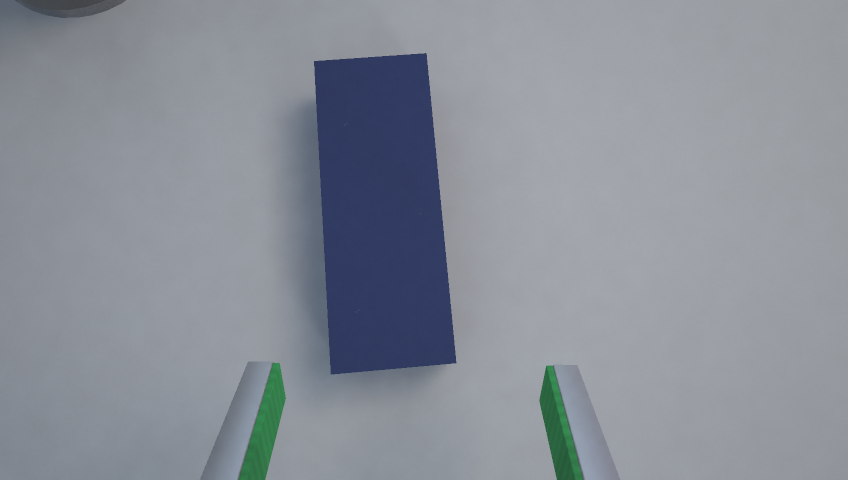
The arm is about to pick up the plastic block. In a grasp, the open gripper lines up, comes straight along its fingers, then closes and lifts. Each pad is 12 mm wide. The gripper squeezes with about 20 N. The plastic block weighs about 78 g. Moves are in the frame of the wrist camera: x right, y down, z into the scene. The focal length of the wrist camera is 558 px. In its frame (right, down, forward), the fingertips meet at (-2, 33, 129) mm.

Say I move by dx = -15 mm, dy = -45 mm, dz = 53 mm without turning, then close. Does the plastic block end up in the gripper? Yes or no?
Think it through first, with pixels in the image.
Open fingertips: (276, 202) and (461, 205)
Their height above the table: 13 mm
Way in: clear.
The fingers overlap it by 21 mm from their tips.
Width at the pads: 37 mm
Once gripped, the pads press on it head-on.
Weight: about 78 g
Center of mass: (383, 213)
The pads can hold that.
Answer: Yes
